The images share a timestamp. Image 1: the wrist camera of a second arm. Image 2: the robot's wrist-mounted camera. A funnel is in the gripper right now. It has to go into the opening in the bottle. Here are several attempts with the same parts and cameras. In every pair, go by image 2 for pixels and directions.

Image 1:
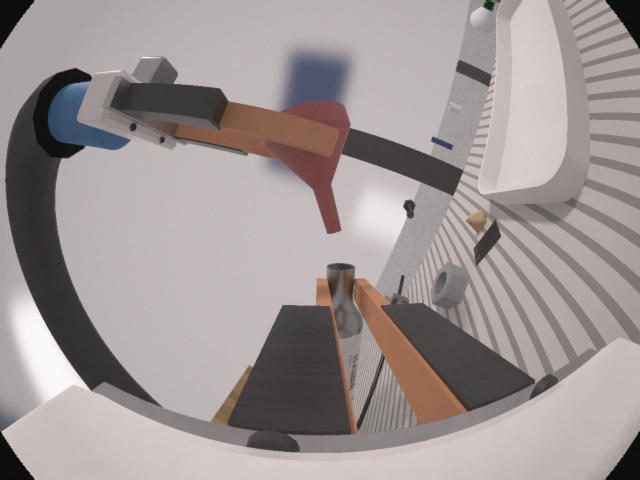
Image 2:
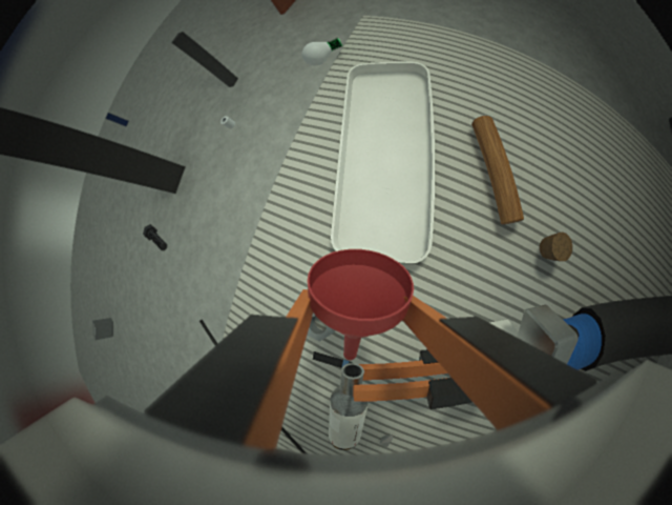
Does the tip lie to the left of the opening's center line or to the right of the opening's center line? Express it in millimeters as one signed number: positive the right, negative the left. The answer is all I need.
-3.0
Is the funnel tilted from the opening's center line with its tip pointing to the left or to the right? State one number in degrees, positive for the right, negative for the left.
-2
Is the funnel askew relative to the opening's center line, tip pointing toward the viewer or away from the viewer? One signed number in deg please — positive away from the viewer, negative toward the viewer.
16
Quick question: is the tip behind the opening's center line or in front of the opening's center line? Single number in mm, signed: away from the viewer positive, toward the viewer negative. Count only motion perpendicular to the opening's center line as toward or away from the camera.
-4.1
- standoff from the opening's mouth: 18.7 mm

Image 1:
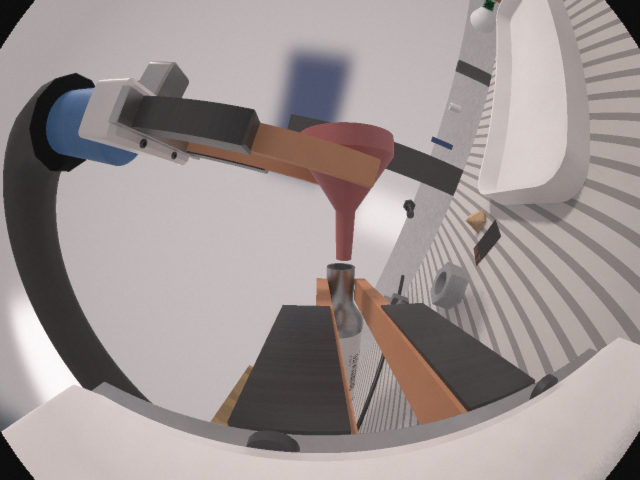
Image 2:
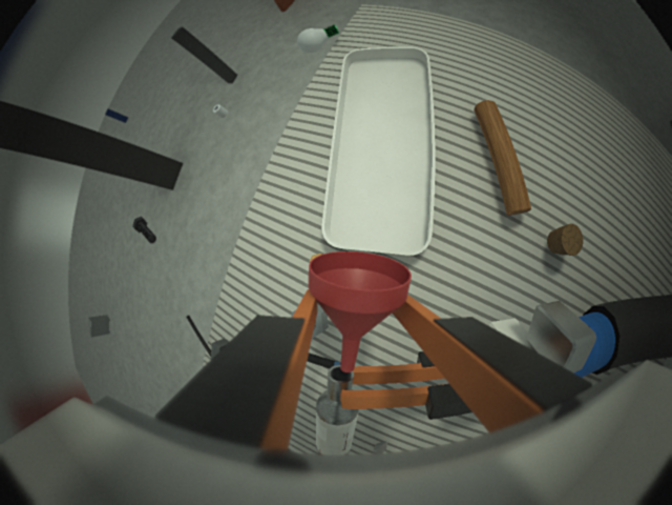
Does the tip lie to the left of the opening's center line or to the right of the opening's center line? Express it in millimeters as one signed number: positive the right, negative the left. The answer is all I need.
3.5
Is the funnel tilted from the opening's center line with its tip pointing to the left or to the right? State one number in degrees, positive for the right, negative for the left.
-1
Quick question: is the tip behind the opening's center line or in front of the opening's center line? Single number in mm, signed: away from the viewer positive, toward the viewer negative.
0.8
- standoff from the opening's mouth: 5.2 mm

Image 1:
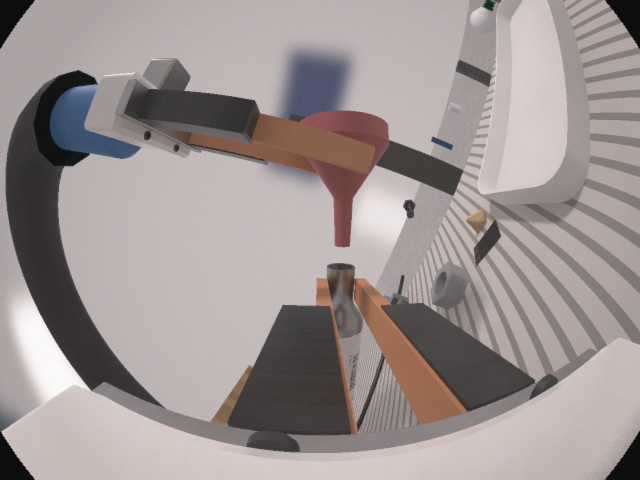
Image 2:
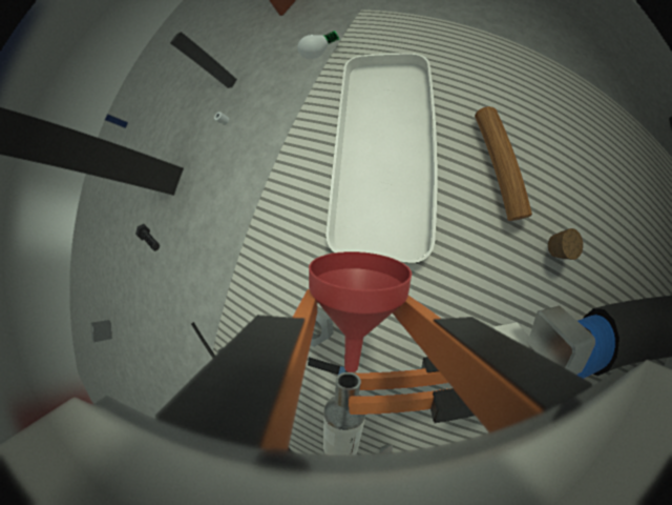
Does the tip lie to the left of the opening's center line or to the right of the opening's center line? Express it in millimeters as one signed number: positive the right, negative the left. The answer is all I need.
1.0
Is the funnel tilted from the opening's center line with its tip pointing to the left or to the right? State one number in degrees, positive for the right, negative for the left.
0
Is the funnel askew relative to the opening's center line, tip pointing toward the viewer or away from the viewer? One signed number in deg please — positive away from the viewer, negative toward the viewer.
1
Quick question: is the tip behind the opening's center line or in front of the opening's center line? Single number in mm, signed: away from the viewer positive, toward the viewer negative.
0.2
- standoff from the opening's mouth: 11.8 mm

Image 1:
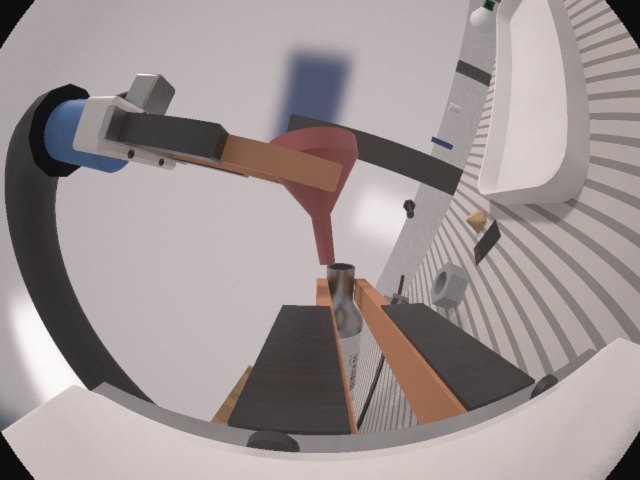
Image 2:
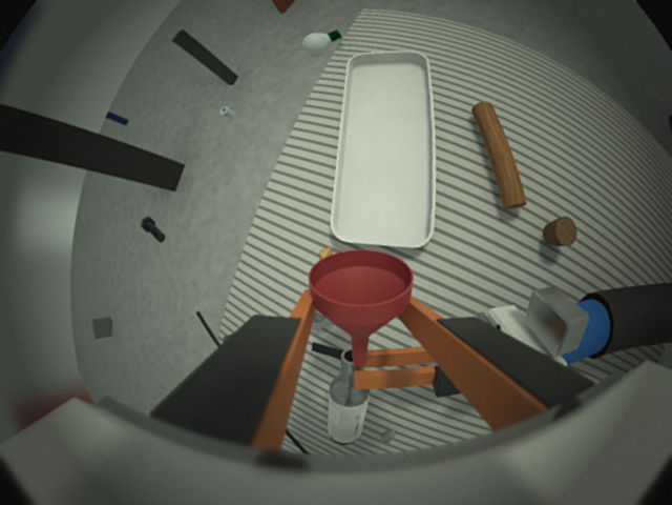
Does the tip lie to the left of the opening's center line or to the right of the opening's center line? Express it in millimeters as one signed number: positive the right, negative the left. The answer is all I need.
4.1
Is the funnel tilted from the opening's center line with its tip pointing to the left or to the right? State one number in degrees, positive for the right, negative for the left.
4
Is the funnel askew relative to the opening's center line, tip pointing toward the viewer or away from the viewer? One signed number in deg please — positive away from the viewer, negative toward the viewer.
9
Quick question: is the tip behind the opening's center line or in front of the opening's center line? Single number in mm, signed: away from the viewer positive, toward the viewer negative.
-7.5
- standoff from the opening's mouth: 2.8 mm
